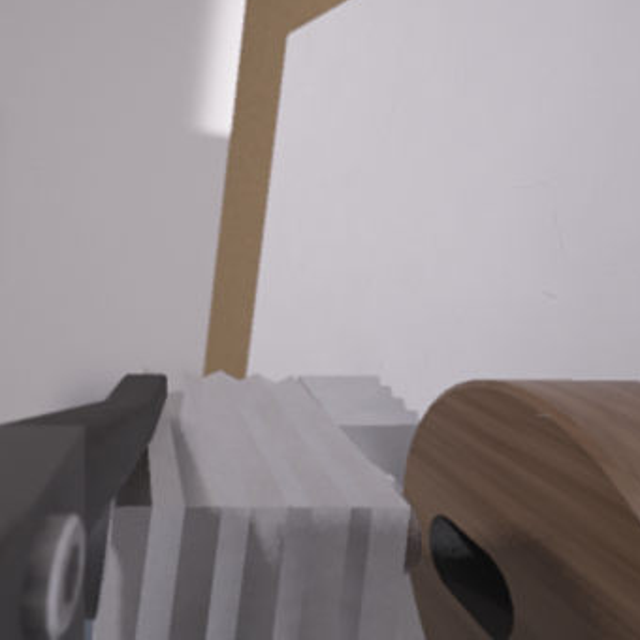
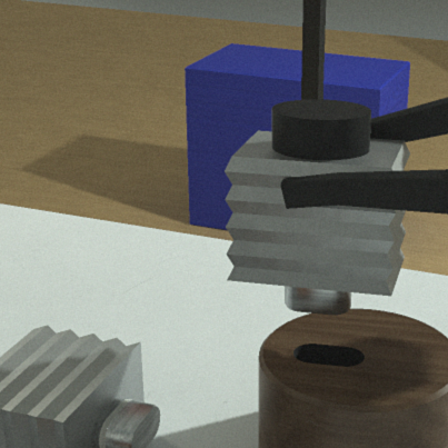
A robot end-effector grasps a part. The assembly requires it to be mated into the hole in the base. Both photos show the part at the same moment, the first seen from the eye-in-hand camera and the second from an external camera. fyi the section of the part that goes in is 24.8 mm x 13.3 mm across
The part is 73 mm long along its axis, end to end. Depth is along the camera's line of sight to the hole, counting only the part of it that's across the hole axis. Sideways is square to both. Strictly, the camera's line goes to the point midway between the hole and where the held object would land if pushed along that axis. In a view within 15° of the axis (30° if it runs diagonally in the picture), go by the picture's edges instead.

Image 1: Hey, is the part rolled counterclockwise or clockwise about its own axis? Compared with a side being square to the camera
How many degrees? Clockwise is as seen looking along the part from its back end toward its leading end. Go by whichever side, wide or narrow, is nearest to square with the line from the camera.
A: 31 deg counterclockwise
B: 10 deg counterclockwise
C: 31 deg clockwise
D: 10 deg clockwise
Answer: C
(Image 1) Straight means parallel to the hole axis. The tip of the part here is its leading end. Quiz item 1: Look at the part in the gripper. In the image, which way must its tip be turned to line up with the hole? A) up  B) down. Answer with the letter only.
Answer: A
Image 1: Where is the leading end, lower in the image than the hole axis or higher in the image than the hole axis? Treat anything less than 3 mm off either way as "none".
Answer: higher
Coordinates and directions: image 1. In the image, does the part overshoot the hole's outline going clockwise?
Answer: Yes.
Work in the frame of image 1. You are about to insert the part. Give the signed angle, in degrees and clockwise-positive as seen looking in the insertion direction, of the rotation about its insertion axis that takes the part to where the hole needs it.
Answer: -3°
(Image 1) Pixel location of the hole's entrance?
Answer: [466, 571]
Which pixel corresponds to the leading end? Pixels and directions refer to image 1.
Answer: [390, 513]
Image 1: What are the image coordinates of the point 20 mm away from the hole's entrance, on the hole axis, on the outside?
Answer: [379, 579]
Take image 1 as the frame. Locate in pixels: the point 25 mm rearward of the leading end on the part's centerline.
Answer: [279, 513]
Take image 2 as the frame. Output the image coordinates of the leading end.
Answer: [317, 306]
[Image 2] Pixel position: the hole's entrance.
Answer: [328, 354]
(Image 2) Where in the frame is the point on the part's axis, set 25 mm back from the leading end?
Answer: [318, 242]
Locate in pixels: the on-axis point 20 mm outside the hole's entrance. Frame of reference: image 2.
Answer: [330, 305]
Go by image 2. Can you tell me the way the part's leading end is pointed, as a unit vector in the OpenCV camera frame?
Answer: [-0.01, 0.91, 0.41]
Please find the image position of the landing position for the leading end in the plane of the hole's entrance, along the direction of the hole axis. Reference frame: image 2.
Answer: [316, 341]
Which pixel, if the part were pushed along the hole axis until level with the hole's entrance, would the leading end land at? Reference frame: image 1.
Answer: [450, 510]
